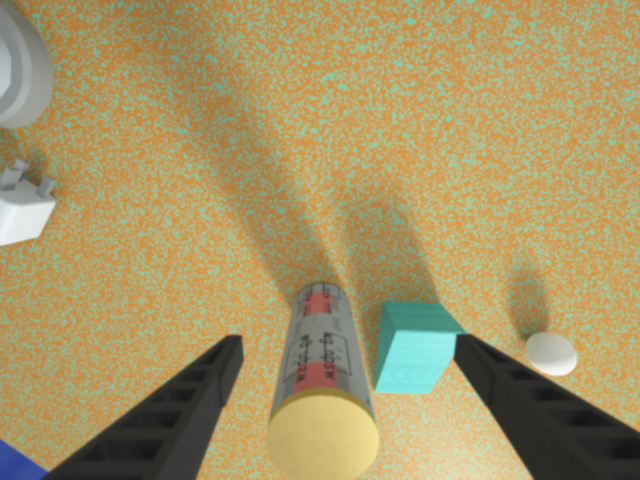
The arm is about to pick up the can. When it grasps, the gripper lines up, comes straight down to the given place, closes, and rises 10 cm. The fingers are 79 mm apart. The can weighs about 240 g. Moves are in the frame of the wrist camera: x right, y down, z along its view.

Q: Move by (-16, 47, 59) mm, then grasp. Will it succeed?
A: Yes
